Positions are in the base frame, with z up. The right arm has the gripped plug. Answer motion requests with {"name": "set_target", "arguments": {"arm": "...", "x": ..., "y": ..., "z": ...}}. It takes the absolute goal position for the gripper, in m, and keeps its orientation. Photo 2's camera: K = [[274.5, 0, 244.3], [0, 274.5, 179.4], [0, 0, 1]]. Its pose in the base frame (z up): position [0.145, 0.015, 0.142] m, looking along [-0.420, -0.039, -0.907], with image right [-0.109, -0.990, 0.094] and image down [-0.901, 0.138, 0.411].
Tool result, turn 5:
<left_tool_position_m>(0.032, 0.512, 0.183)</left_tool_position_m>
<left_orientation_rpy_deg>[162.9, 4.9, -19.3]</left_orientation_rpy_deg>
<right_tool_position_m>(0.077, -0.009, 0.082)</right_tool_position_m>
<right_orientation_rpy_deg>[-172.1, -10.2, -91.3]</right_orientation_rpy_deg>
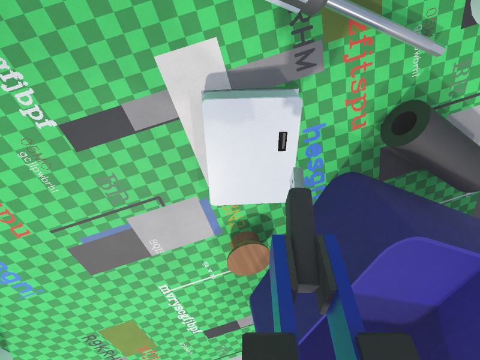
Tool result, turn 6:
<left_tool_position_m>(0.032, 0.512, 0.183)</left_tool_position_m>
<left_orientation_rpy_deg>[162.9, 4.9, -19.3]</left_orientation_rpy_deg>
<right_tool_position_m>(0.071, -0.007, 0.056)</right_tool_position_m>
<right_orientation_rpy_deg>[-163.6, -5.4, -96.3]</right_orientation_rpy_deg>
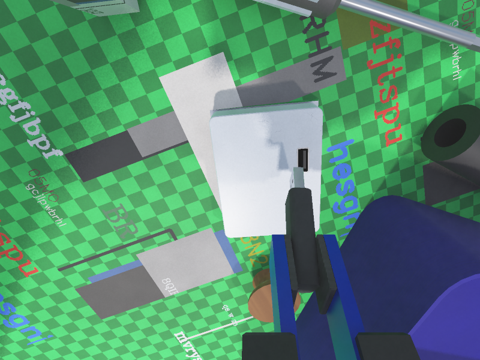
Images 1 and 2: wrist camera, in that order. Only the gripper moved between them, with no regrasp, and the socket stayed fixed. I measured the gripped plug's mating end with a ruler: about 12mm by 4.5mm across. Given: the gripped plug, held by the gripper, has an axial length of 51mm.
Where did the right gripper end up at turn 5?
(0.077, -0.009, 0.082)
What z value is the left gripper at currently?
0.183 m
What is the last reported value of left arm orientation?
[162.9, 4.9, -19.3]
